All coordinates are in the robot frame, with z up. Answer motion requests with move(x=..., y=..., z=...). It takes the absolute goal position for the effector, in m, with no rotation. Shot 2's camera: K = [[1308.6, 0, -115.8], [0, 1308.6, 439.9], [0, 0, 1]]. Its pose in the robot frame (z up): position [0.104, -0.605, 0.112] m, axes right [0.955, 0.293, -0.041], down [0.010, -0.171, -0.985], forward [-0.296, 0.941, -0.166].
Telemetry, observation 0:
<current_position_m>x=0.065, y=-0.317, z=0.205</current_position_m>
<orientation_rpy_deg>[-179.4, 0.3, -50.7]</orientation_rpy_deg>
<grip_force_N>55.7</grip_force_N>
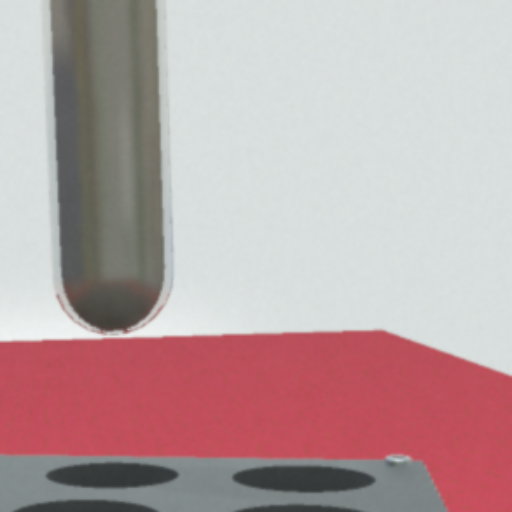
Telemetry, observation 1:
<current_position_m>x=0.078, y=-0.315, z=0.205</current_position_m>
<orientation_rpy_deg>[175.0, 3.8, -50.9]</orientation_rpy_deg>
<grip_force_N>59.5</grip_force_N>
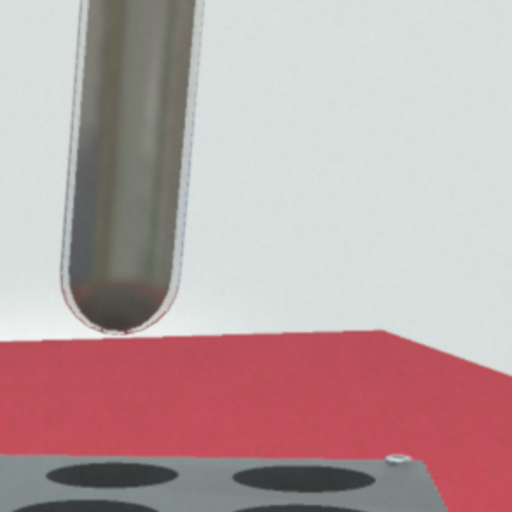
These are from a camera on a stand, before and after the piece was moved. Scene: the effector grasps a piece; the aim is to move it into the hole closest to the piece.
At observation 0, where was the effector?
x=0.065, y=-0.317, z=0.205

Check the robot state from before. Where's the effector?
x=0.078, y=-0.315, z=0.205

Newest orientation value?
[175.0, 3.8, -50.9]

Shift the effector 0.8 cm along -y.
move(x=0.078, y=-0.323, z=0.205)
